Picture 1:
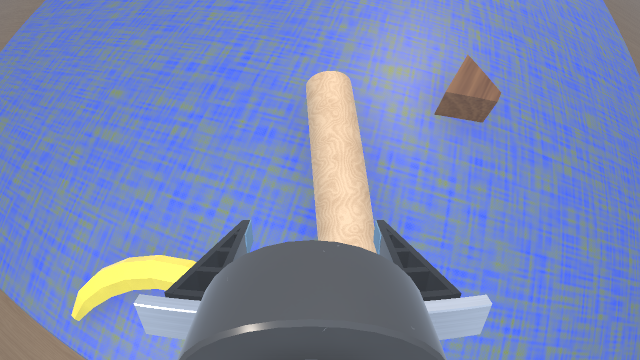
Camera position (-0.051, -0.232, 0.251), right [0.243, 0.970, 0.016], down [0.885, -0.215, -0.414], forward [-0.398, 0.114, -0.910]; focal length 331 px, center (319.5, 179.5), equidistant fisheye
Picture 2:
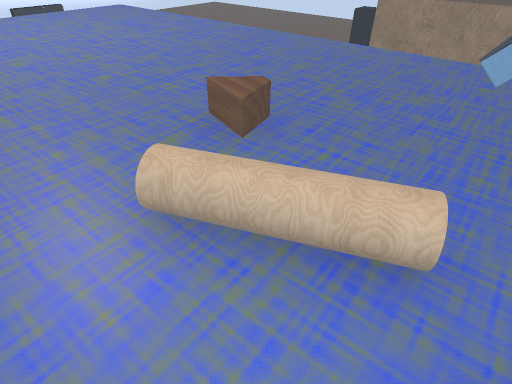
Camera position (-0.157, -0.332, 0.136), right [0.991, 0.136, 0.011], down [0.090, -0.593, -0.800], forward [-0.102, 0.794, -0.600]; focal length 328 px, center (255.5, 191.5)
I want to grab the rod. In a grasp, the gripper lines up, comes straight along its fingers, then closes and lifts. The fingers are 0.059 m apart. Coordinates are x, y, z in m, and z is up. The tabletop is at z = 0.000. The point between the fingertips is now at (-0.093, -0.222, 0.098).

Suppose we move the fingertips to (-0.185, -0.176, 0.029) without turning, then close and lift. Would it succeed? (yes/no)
yes

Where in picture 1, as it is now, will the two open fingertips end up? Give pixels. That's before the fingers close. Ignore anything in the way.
(305, 131) and (379, 132)
